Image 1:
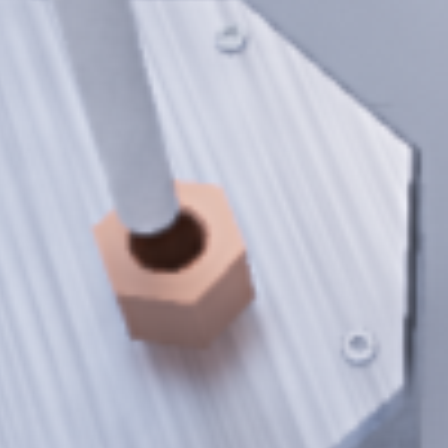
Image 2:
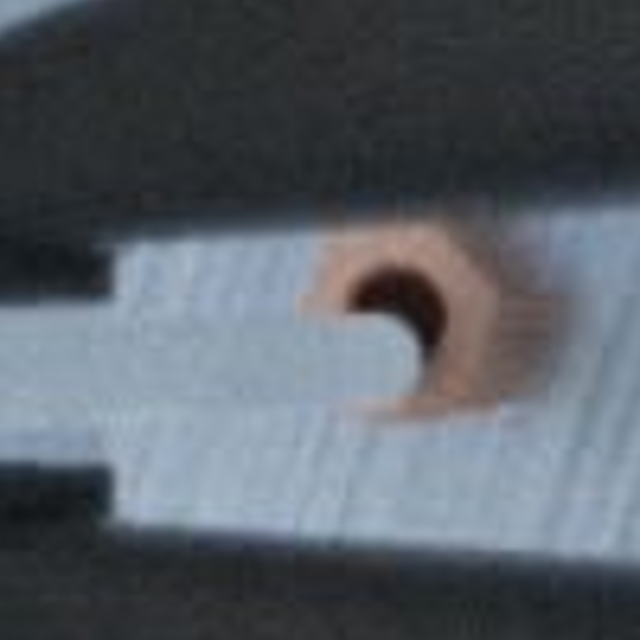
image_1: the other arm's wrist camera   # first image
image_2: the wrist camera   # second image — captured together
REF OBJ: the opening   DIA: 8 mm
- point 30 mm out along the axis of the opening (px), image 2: (231, 310)
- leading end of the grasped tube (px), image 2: (377, 359)
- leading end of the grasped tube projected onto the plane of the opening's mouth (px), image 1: (151, 219)
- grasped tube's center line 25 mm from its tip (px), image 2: (234, 364)
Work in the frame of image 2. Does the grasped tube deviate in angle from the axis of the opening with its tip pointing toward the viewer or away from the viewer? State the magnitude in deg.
1° toward
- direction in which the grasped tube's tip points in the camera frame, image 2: [0.62, -0.02, 0.78]
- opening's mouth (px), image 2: (391, 319)
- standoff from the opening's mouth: 3.0 mm
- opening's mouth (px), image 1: (168, 238)
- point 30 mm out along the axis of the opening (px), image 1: (123, 85)
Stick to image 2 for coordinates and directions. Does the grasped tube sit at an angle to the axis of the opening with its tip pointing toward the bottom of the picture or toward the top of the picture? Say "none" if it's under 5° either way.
none
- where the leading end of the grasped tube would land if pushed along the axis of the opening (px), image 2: (391, 360)
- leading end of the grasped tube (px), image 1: (147, 205)
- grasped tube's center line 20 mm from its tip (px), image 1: (118, 98)
